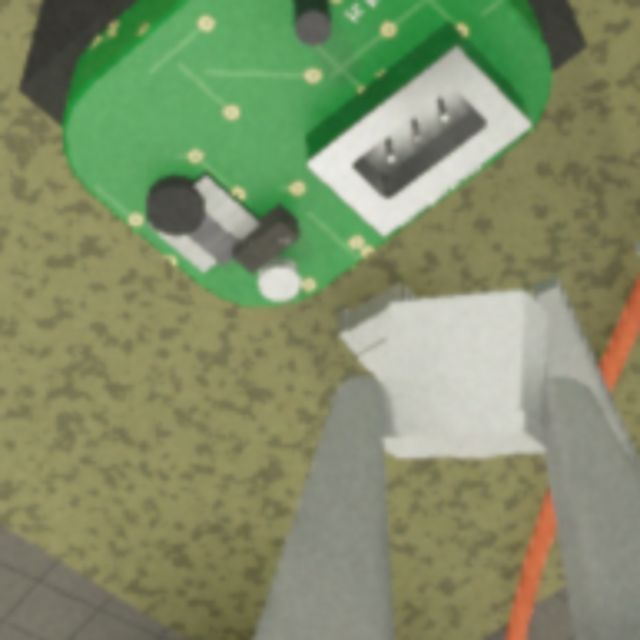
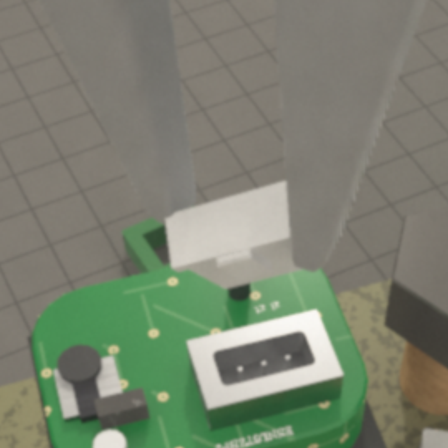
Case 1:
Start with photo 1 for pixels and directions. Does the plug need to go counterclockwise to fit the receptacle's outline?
Yes
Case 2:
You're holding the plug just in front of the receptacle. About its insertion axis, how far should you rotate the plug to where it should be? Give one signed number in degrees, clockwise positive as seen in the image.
-13°
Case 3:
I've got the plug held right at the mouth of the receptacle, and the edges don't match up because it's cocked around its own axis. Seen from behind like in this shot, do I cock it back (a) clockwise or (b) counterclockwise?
b
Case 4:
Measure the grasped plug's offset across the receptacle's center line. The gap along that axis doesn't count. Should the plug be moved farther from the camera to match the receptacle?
No
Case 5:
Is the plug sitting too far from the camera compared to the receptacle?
Yes
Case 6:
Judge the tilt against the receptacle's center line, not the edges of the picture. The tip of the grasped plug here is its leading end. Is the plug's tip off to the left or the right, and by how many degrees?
The right, 14°
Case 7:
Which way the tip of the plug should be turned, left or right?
It should be turned to the left.
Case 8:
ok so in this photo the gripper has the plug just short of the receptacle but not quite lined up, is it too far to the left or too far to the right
too far to the right
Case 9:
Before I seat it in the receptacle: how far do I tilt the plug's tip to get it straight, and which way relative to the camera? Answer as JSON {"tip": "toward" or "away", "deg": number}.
{"tip": "away", "deg": 31}
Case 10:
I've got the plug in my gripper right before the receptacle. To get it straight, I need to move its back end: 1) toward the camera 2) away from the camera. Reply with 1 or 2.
1
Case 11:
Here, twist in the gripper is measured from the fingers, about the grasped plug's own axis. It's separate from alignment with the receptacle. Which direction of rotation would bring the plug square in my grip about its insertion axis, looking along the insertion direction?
Clockwise
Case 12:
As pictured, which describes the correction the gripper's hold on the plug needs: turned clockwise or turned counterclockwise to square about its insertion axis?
It needs to be turned clockwise.
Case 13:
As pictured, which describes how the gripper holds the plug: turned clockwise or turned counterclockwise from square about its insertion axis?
It's held turned counterclockwise from square.
